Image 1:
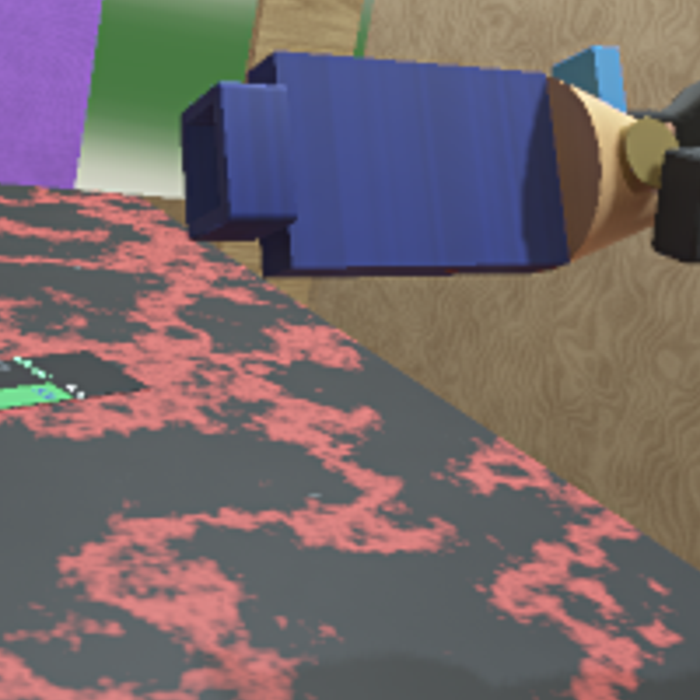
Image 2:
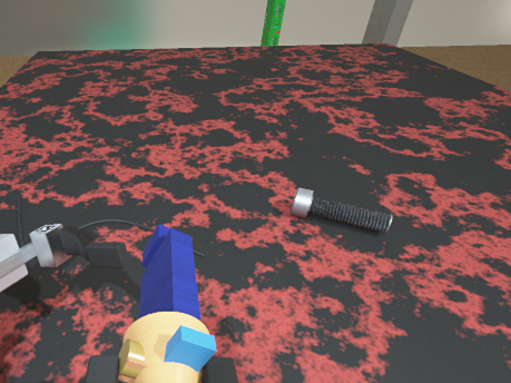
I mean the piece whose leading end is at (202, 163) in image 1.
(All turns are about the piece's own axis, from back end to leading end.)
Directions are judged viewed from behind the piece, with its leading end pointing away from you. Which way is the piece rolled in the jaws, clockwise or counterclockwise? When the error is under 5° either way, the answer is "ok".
Clockwise
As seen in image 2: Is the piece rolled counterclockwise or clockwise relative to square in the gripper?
Clockwise
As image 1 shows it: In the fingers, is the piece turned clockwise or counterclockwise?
Counterclockwise
